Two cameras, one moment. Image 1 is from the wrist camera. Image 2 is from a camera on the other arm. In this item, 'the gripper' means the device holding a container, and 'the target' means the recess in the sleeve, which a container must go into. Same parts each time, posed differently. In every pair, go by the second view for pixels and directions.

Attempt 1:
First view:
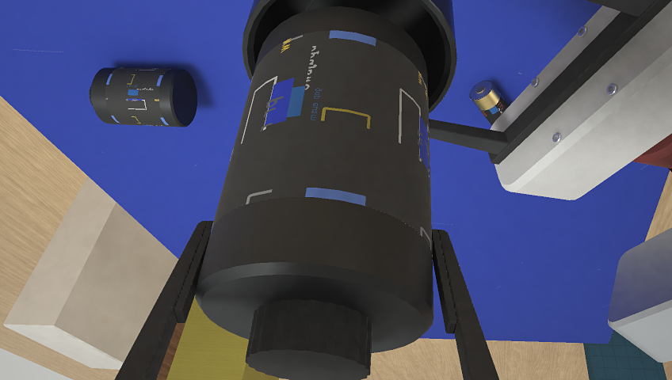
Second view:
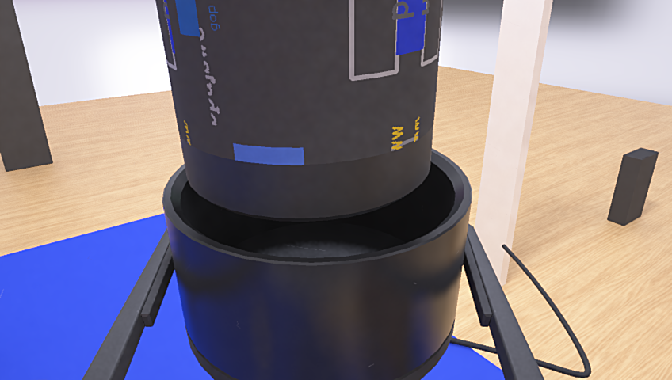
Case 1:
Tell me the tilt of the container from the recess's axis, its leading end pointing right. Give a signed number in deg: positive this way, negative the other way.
1

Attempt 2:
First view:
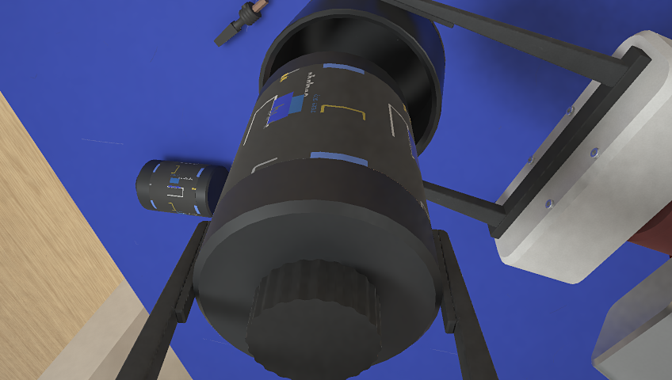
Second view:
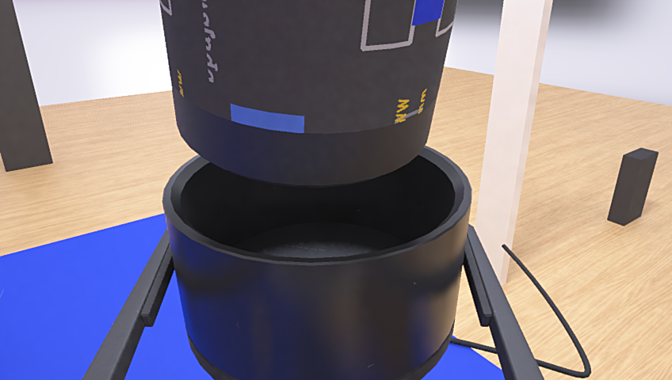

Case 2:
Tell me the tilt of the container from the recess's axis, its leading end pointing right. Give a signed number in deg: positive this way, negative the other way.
-4

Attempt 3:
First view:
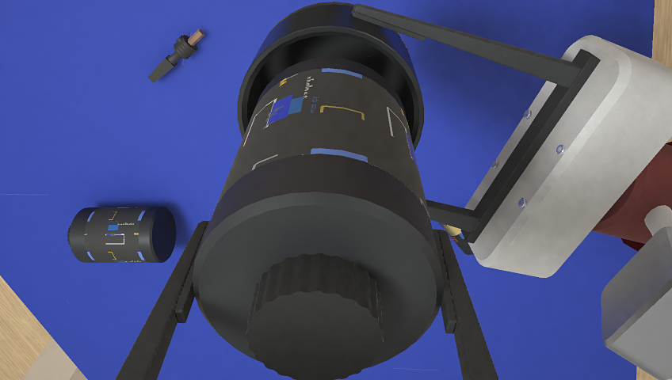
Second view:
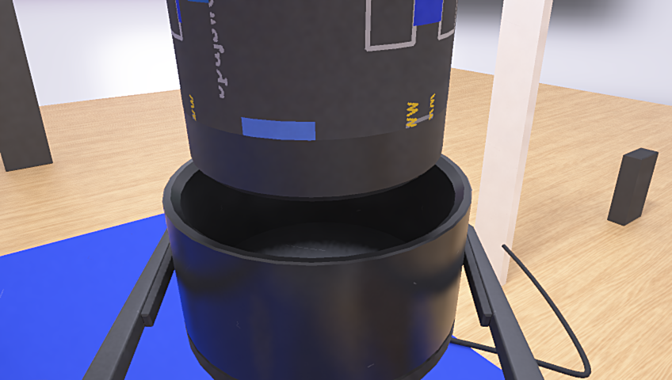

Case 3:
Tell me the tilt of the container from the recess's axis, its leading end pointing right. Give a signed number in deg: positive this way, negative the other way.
0

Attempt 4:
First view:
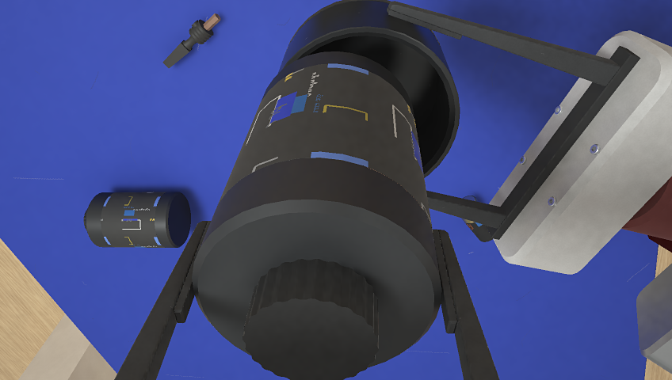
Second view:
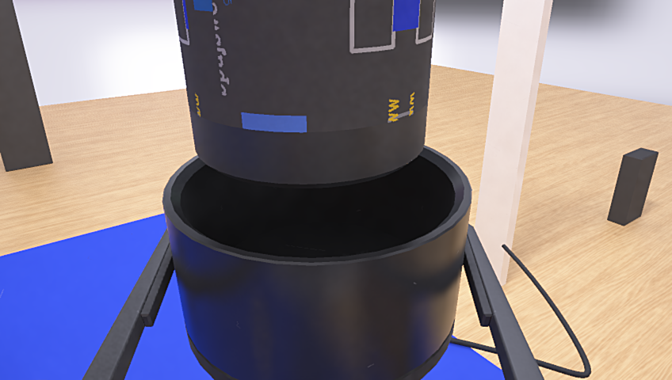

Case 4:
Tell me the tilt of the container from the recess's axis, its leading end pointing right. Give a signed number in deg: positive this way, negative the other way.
0

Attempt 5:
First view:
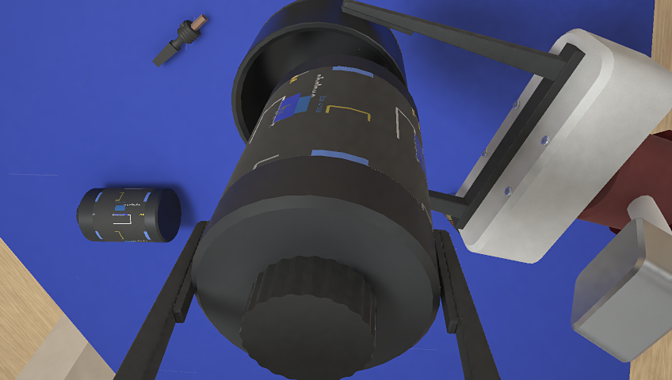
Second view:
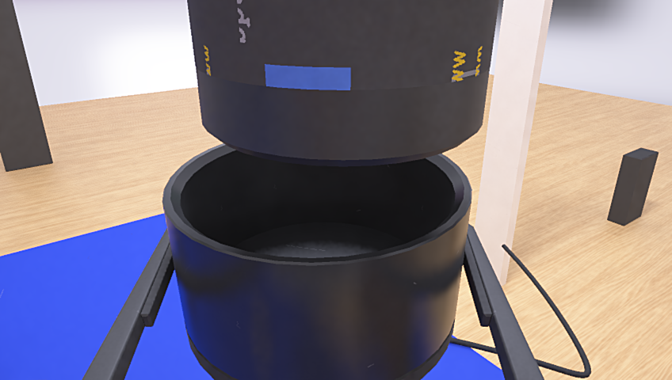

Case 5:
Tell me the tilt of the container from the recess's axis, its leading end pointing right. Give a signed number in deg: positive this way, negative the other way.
0

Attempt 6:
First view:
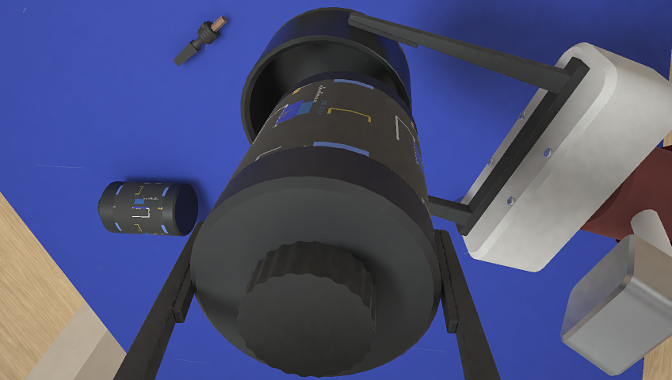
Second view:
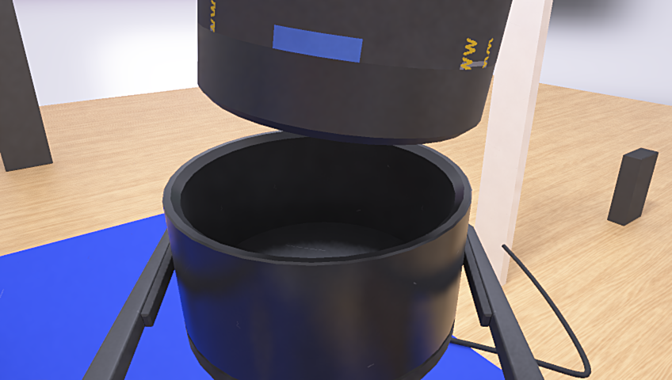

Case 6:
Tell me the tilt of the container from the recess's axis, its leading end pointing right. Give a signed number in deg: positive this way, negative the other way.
-7
